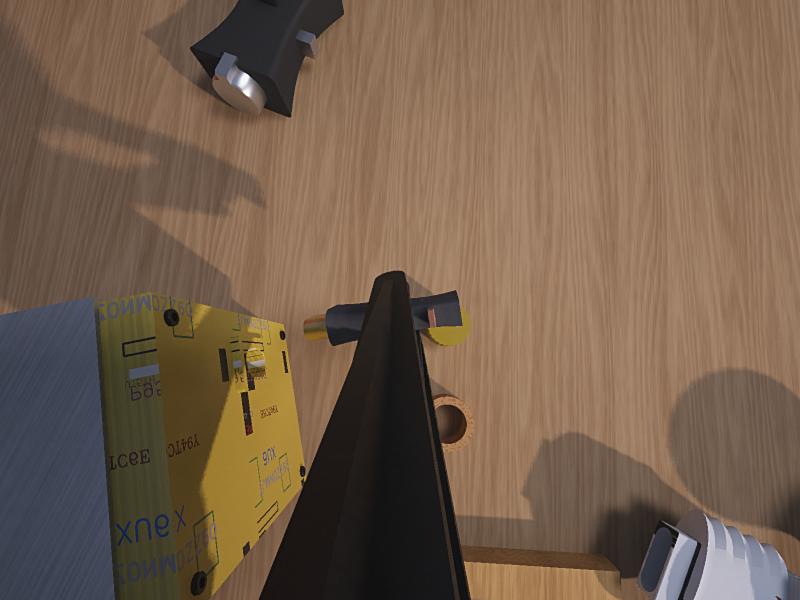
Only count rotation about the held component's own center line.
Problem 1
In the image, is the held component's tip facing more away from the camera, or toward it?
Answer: away
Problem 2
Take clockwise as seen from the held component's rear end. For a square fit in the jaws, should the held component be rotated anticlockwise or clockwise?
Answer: anticlockwise
